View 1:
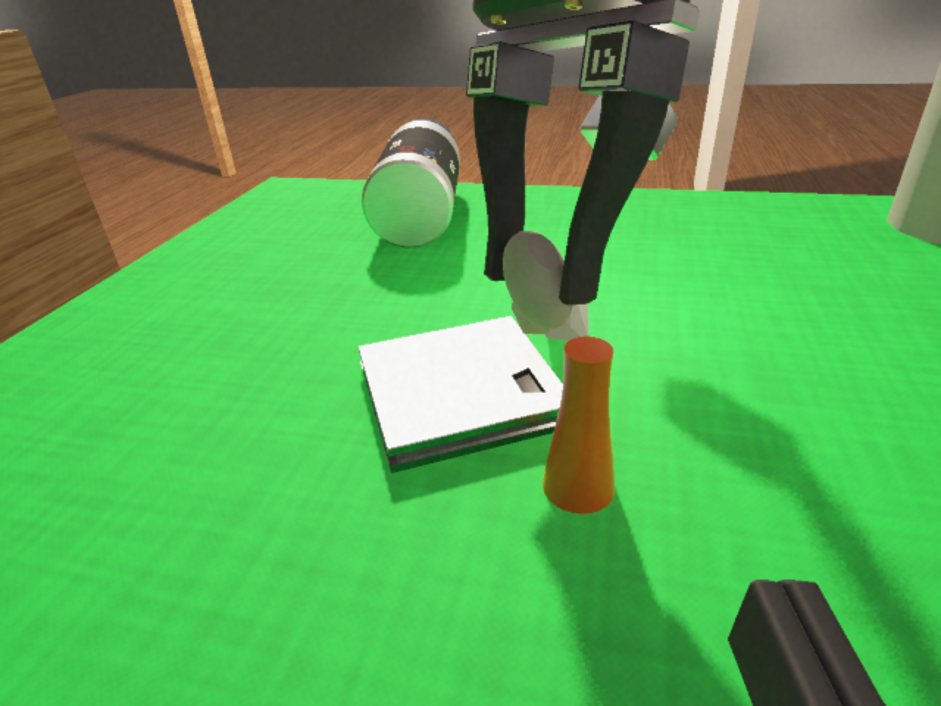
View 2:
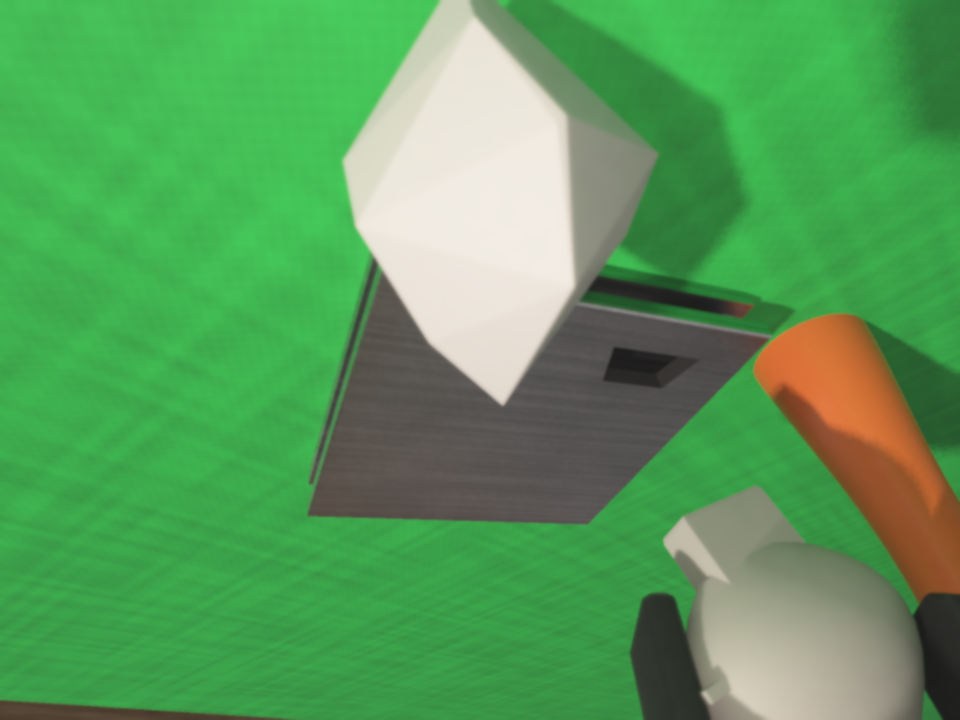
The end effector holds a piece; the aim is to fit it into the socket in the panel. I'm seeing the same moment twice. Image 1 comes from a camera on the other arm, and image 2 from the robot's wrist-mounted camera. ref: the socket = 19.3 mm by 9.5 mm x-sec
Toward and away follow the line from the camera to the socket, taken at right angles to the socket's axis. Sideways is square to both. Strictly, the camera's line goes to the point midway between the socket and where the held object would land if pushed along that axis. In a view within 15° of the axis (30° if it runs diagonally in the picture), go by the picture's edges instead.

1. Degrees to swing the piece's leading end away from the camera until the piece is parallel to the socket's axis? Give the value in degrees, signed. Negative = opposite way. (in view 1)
-18
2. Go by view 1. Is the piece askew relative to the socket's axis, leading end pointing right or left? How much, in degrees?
8° left
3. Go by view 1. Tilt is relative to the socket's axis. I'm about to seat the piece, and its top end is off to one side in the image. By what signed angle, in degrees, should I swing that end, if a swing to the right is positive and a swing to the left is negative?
-8°
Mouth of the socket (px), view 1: [527, 381]
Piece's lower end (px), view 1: [527, 319]
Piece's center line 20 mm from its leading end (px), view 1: [536, 283]
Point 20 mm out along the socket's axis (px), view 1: [527, 341]
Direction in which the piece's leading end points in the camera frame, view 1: [-0.08, 0.62, 0.78]
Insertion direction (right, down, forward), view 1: [0.05, 0.83, 0.55]
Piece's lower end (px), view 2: [704, 513]
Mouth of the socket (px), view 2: [645, 369]
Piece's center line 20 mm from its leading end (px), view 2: [793, 634]
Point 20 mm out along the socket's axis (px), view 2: [682, 459]
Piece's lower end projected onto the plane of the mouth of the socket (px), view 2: [645, 369]
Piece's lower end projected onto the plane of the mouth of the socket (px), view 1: [527, 381]
